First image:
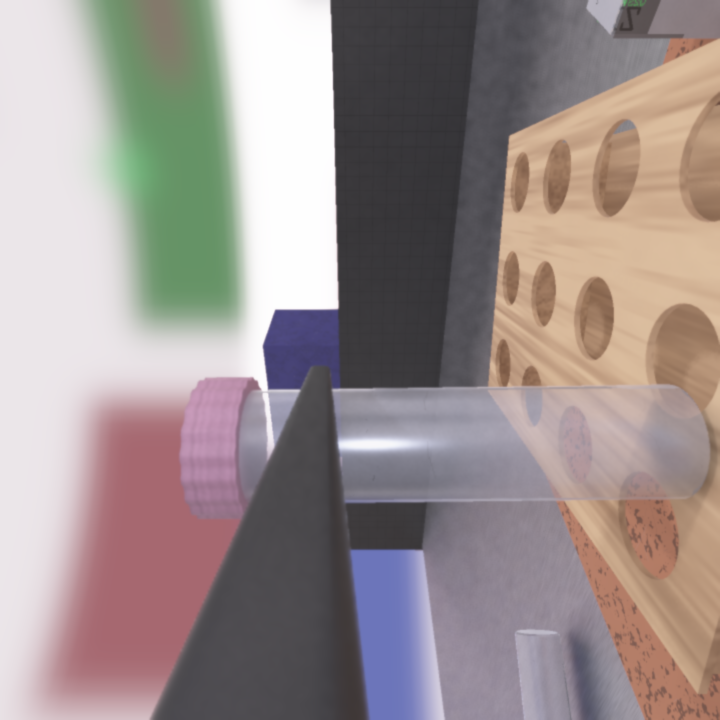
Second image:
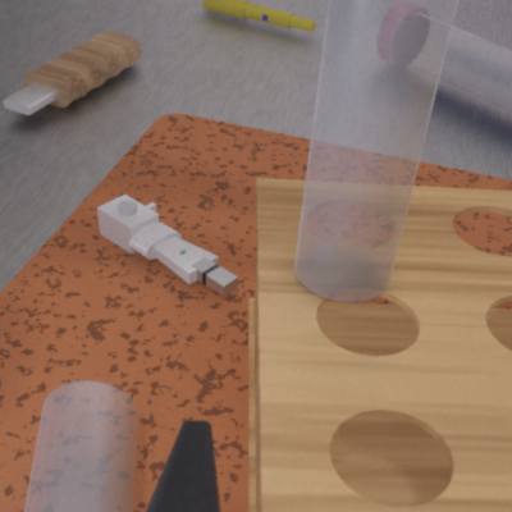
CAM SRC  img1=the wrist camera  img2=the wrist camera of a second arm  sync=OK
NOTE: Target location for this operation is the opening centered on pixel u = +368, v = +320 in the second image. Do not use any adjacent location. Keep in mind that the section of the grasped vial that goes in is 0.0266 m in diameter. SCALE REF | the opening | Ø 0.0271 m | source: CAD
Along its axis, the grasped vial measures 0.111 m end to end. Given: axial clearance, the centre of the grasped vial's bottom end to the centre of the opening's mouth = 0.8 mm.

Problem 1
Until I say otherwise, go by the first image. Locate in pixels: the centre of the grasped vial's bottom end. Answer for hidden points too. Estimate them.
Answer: x=674, y=440
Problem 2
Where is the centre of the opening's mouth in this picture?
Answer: x=679, y=361
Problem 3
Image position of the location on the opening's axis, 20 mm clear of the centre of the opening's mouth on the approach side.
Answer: x=594, y=361
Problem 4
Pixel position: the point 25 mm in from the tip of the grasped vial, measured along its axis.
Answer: x=568, y=442
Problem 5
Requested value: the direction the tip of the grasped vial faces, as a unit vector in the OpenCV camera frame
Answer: [1.00, -0.02, -0.02]
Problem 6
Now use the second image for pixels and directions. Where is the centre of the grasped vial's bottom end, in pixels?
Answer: x=341, y=274
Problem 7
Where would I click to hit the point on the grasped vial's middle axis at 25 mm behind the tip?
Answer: x=356, y=194
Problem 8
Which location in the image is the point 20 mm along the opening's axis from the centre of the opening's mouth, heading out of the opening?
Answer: x=381, y=257
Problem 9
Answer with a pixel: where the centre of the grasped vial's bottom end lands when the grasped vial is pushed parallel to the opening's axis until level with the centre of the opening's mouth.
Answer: x=341, y=277
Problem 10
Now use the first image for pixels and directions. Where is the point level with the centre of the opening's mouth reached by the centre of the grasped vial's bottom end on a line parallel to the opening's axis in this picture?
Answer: x=678, y=440
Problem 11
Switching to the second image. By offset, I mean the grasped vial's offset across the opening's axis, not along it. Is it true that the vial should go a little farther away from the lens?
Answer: No
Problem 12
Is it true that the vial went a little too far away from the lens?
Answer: Yes
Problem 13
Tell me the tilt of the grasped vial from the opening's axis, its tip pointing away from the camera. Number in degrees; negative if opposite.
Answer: -1
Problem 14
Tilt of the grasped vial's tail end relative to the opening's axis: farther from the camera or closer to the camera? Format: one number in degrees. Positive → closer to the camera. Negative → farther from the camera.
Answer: -1
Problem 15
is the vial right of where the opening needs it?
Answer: no
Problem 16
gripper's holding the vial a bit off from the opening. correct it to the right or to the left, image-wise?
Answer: to the right
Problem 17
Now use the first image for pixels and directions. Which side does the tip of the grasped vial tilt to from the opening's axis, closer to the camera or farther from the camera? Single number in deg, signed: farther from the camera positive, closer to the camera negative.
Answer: -1
